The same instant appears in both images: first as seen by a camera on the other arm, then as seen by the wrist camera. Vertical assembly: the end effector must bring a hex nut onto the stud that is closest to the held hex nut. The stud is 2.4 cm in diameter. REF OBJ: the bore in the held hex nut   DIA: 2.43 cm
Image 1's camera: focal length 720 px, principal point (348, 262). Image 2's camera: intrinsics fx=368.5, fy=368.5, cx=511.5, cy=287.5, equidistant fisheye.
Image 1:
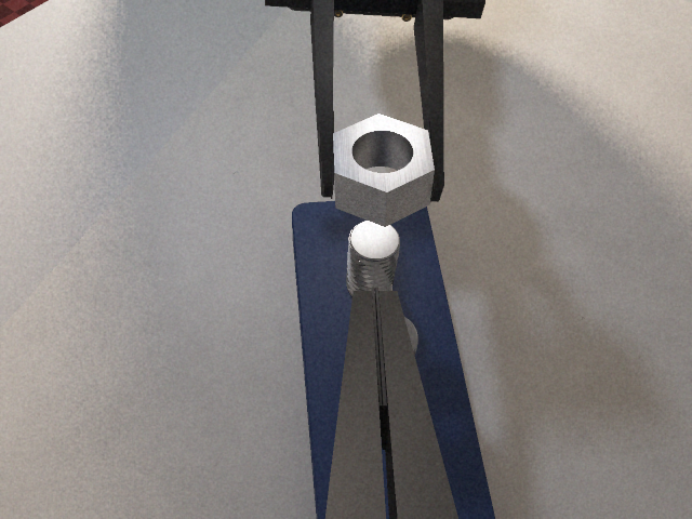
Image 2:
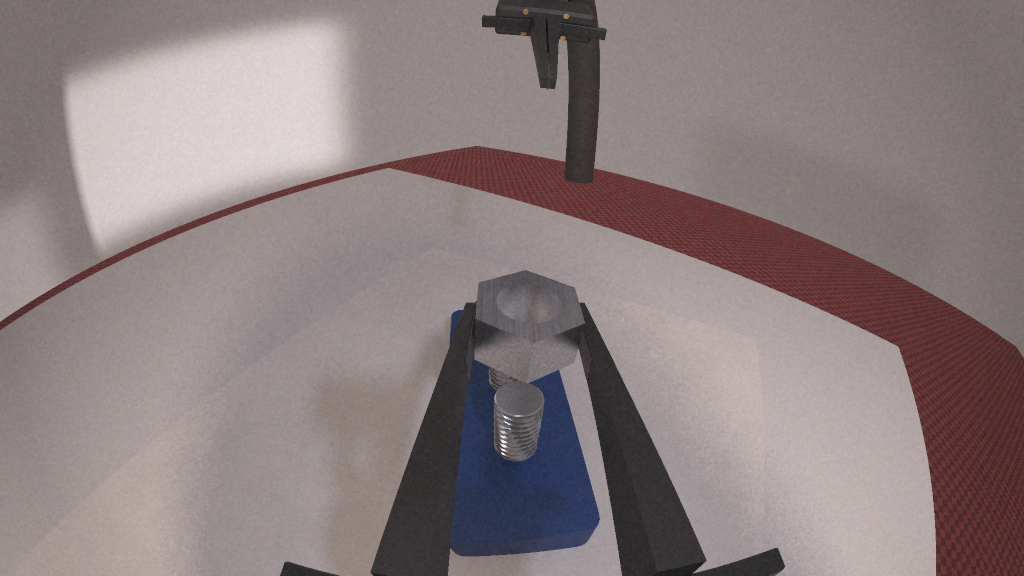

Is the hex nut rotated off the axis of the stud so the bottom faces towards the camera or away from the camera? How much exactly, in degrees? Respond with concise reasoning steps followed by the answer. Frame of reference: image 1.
Bottom at (380, 187)
20 mm back along its center line: (382, 151)
If it were straight, that would be at (384, 154)
The difference has a component of 2.2 px away from the camera
At about 1.88 px/mm, that's 2.2 / 1.88 = 1.2 mm
Its rear end leans asin(1.2 / 20) = 3° that way, so its bottom points towards the camera
Final answer: towards, 3°
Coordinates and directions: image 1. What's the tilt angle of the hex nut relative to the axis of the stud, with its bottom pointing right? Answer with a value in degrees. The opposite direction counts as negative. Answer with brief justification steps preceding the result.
Bottom at (380, 187)
20 mm back along its center line: (382, 151)
If it were straight, that would be at (384, 154)
The difference has a component of 2.5 px left
At about 2.54 px/mm, that's 2.5 / 2.54 = 1.0 mm
Its rear end leans asin(1.0 / 20) = 3° that way, so its bottom points right
Final answer: +3
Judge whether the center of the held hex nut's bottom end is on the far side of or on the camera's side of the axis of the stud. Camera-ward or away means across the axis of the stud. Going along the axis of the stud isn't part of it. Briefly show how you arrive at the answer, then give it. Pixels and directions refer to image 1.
Image 1: bottom at (380, 187), stud at (374, 238)
Image 2: bottom at (523, 342), stud at (519, 397)
Let g be the gap along the axis, d the offset away from image 1's camera, and s the offset to the right in image 1
s ≈ -0.1 mm
In image 1 it looks 21.7 mm out along the axis: 0.59 g + 0.81 d = 21.7
In image 2 it looks 22.3 mm out along the axis: 0.67 g - 0.74 d + 0.04 s = 22.3
Solving: g = 34.8 mm, d = 1.4 mm
Final answer: far side
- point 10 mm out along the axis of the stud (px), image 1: (376, 225)
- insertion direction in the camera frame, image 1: [-0.04, 0.56, 0.83]
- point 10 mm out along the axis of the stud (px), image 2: (520, 382)
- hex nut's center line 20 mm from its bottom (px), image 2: (529, 302)
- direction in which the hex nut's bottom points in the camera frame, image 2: [-0.08, 0.82, 0.57]
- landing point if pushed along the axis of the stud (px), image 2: (519, 399)
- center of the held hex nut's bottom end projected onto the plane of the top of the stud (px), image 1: (374, 236)
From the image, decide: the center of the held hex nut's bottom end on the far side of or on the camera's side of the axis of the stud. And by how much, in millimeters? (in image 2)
camera's side, 1.4 mm
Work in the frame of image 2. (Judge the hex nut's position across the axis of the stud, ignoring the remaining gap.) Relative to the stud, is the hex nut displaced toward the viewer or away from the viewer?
Toward the viewer
